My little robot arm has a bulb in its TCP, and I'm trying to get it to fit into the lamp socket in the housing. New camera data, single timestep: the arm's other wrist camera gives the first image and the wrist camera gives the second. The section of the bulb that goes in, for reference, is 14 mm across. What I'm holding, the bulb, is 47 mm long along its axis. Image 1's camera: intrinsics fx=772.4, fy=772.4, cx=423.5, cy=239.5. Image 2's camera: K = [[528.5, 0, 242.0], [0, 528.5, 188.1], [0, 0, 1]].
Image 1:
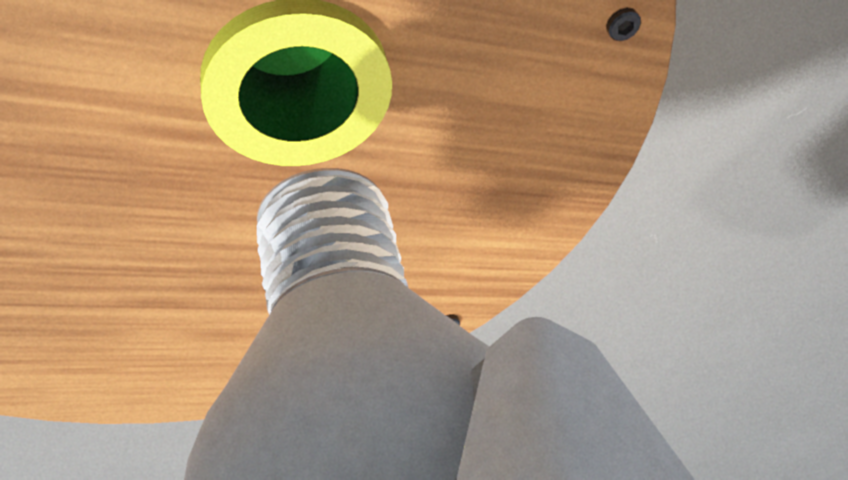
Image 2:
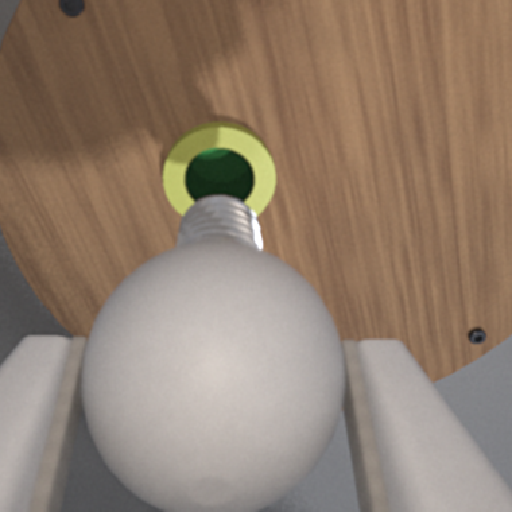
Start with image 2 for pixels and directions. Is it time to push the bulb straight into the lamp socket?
Yes. It's lined up and straight, so slide it straight in.
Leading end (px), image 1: (321, 212)
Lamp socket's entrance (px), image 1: (299, 96)
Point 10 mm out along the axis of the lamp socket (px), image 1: (310, 152)
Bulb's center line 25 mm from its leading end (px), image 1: (363, 423)
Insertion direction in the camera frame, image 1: [-0.22, -0.75, 0.63]
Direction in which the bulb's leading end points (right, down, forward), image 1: [-0.23, -0.74, 0.63]
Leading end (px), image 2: (219, 229)
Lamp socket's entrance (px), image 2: (219, 180)
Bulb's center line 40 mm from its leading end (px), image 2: (213, 430)
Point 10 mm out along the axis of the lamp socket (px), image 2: (219, 203)
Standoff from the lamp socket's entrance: 19 mm
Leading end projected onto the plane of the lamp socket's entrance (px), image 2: (220, 180)
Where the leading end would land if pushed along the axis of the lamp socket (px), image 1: (299, 97)
